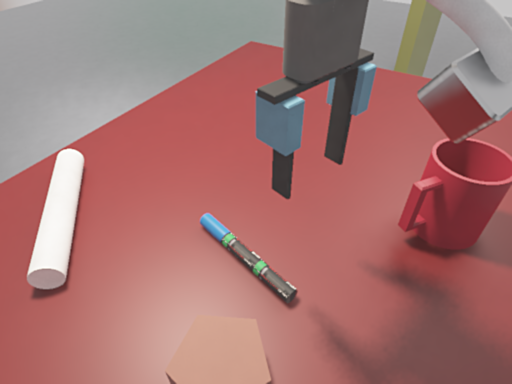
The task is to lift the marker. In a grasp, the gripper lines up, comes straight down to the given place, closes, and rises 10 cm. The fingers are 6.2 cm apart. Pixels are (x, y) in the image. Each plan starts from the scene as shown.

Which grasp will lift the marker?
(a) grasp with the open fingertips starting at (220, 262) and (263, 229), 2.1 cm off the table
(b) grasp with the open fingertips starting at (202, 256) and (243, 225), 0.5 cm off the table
(b)
